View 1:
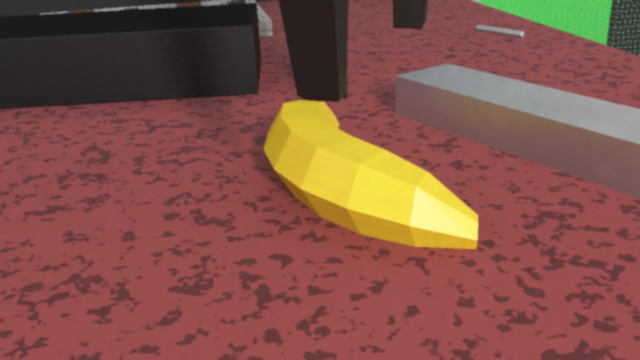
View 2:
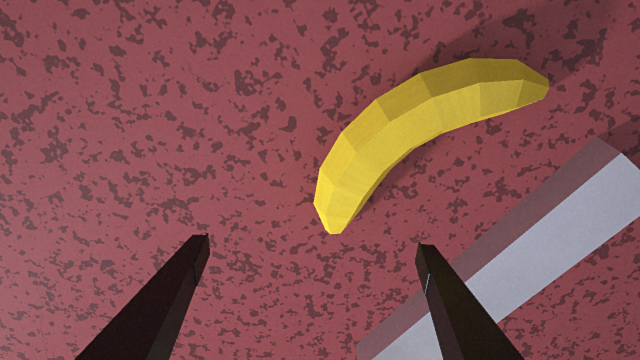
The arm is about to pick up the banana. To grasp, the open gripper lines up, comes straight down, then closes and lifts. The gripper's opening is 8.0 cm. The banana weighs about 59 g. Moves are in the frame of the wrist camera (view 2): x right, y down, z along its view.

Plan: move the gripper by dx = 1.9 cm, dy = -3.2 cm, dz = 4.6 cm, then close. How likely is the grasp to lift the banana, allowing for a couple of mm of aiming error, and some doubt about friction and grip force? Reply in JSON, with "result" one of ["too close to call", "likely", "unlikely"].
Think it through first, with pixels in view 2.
Open fingertips: (271, 164) and (432, 171)
Their height above the table: 0.7 cm
Way in: clear.
The fingers overlap it by 2.0 cm from their tips.
Width at the pads: 3.5 cm
Once gripped, the pads press on it about 10° from head-on.
Weight: about 59 g
Center of mass: (404, 135), 3.2 cm horizontally from the middle of where it's gripped
The pads can hold that.
Answer: {"result": "likely"}

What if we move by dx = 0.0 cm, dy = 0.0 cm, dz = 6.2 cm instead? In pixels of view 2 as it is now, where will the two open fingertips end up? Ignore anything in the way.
(240, 226) and (389, 232)

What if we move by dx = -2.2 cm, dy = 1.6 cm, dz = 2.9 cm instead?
(178, 268) and (353, 275)

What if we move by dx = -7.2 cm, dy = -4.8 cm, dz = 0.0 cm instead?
(22, 117) and (230, 127)

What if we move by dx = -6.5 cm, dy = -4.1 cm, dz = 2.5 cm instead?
(78, 141) and (257, 149)
